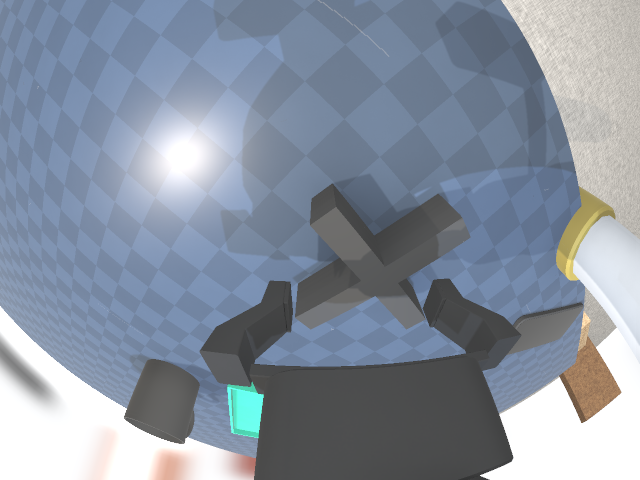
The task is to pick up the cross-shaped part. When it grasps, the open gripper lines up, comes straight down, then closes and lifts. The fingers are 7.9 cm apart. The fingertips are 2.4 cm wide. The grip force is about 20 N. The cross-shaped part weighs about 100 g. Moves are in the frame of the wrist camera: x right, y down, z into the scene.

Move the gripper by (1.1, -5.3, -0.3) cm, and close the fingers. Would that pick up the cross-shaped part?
No

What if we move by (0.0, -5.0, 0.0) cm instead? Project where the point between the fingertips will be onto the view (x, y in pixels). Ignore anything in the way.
(363, 207)

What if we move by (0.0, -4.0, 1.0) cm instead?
(360, 226)

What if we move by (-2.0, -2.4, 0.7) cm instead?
(327, 254)

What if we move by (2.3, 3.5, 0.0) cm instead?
(398, 351)
